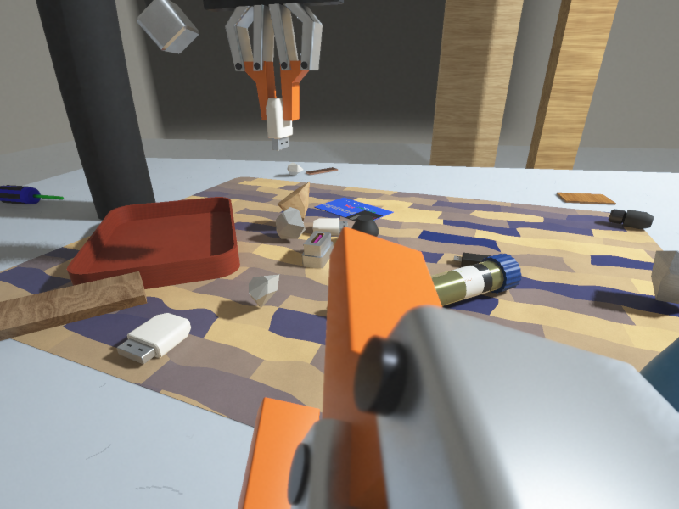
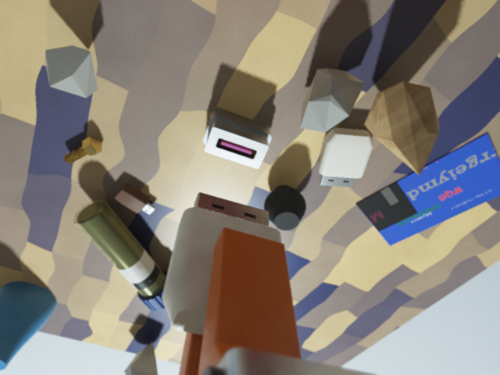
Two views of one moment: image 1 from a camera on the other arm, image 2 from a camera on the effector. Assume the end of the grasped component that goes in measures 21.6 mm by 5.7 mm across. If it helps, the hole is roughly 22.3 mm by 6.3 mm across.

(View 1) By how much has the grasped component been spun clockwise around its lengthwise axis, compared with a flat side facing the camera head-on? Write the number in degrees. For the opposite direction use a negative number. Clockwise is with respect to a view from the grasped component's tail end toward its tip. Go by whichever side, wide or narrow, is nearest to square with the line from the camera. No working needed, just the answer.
24
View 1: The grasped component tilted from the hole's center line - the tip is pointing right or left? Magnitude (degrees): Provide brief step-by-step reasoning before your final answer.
Tip at (281,148)
30 mm back along its center line: (278,107)
If it were straight, that would be at (278,108)
The difference has a component of 0.8 px right
At about 1.32 px/mm, that's 0.8 / 1.32 = 0.6 mm
Its tail end leans asin(0.6 / 30) = 1° that way, so its tip points left
Answer: left, 1 degree
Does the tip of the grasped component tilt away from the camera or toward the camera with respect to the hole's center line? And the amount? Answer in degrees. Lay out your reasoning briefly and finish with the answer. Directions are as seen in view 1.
If it were straight, the grasped component would be seen about 80° from end-on
It's seen about 81° from end-on
Its tail end leans 81 - 80 = 1° away from the camera, so its tip points toward the camera
Answer: toward, 1 degree
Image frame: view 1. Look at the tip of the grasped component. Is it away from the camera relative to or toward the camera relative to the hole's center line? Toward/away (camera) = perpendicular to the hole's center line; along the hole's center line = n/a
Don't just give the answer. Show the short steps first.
View 1: tip at (281,148), hole at (317,238)
View 2: tip at (231,208), hole at (236,148)
Let g be the gap along the axis, d the offset away from view 1's camera, and s the offset to the right in view 1
s ≈ -26.0 mm
In view 1 it looks 72.9 mm out along the axis: 0.92 g + 0.4 d + 0.02 s = 72.9
In view 2 it looks 0.0 mm across the axis (right is positive): 0.99 d + 0.12 s = 0.0
Solving: g = 78.4 mm, d = 3.2 mm
Answer: away
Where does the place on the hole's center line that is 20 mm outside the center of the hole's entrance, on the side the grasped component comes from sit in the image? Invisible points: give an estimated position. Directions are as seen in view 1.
(316,217)
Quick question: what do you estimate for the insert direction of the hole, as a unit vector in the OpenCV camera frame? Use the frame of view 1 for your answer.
[0.01, 0.90, 0.44]
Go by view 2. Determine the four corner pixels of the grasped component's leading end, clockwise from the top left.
(198,190), (269,210), (261,223), (193,205)
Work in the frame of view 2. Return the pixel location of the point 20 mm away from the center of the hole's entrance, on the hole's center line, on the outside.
(234,169)
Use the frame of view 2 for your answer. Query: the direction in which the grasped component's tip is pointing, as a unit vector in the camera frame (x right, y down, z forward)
[-0.01, -0.62, 0.78]
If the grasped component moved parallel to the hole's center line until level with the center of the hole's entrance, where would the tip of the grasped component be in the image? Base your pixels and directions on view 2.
(240,102)
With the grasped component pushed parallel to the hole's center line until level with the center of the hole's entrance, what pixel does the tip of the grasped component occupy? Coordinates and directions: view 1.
(288,238)
